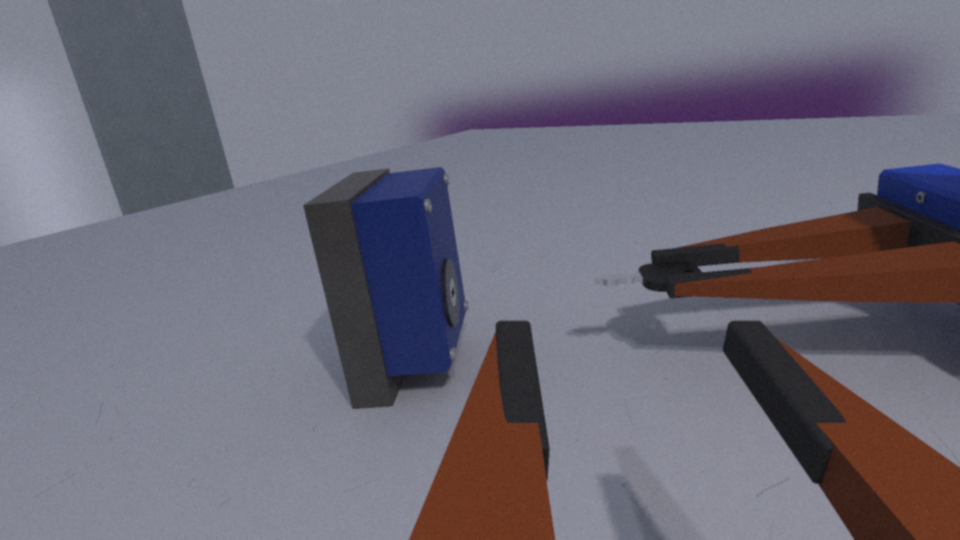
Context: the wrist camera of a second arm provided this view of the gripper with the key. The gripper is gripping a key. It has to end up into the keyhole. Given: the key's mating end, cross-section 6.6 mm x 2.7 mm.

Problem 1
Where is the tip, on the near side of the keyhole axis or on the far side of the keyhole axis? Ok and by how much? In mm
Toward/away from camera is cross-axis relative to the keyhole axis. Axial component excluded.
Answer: Can't tell exactly from this view: probably between 3 mm to the near side and 8 mm to the far side. I'd look again from closer, or from another side.
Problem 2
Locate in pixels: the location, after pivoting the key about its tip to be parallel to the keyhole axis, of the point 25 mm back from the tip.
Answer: (655, 275)
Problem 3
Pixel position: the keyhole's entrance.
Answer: (452, 292)
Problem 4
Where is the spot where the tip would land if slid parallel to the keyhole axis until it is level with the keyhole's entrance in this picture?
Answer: (453, 294)
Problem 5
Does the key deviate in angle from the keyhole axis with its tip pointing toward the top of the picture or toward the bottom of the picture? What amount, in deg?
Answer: up, 1.4°
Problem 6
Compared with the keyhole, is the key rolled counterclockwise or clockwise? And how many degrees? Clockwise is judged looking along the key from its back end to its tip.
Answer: Unclear from this view: somewhere between 11.0° clockwise and 20.0° counterclockwise. I'd look again from closer, or from another side.
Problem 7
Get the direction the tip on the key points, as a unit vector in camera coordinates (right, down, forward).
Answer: [-0.99, 0.07, 0.08]
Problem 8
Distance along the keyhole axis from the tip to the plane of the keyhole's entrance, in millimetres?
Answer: 62 mm
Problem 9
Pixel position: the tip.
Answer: (595, 281)
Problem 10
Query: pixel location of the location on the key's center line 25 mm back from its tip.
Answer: (654, 277)
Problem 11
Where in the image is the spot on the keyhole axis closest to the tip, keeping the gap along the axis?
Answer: (595, 279)
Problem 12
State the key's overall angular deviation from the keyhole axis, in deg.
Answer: 3.1°
